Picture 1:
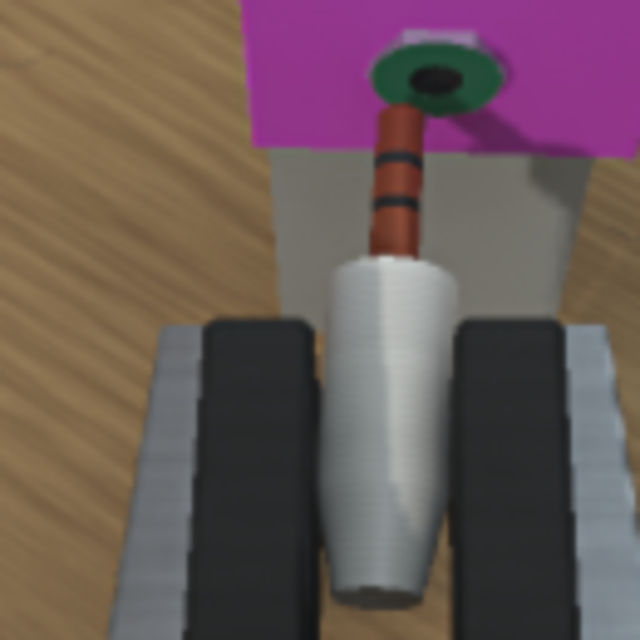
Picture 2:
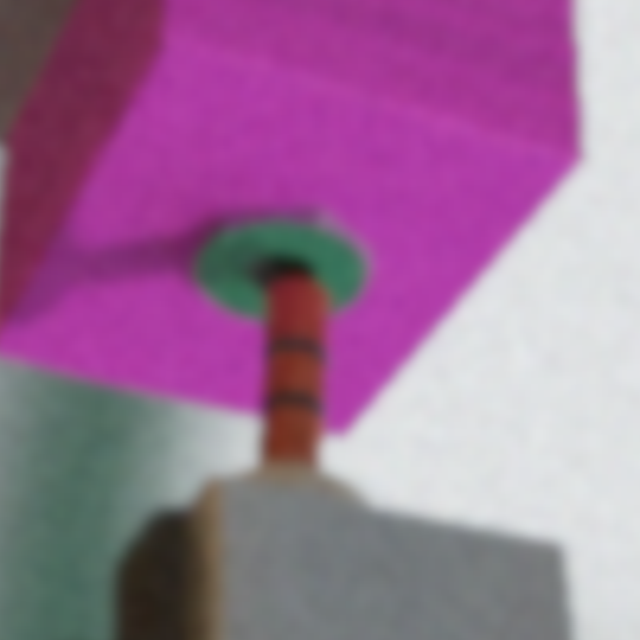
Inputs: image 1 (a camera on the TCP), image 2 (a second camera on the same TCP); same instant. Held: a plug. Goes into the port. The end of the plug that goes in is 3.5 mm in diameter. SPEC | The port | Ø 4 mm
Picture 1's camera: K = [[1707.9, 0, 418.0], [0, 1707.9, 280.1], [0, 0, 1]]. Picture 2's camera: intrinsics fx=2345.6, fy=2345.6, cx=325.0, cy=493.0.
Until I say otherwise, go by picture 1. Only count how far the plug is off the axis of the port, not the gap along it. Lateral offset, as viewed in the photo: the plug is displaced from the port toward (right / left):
Left

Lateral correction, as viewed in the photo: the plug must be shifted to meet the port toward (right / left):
Right

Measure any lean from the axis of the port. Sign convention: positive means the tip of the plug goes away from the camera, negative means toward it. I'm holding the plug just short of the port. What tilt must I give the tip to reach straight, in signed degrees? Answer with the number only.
2

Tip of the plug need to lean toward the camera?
No

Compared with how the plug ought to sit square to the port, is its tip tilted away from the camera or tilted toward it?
Toward it
